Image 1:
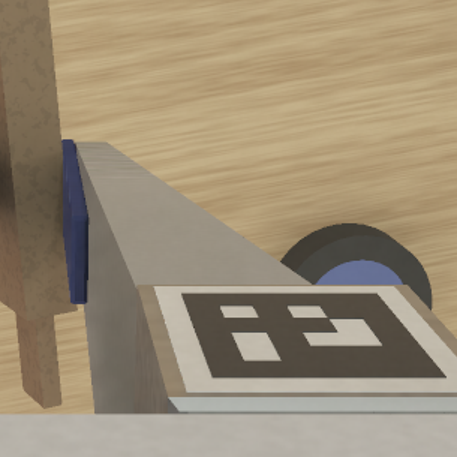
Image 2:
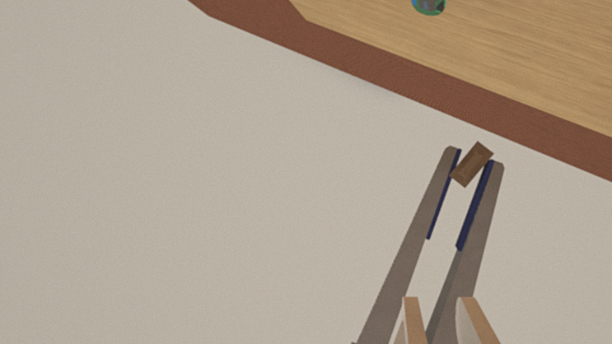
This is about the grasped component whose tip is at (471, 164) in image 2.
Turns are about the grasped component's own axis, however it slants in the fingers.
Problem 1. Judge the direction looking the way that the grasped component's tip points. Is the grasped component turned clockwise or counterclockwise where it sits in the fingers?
counterclockwise
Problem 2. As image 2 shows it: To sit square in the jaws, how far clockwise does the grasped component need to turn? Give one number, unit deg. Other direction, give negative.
-19
